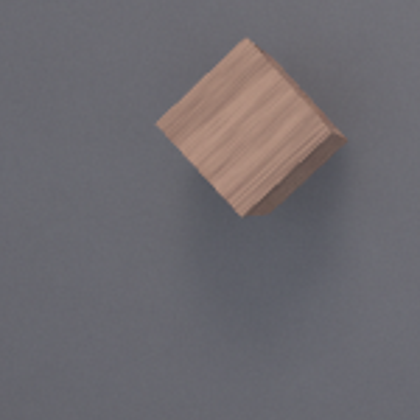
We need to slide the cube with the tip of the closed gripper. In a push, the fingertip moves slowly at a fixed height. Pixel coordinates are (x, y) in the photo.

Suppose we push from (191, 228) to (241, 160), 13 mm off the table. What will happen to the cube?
It slides along with almost no turn.
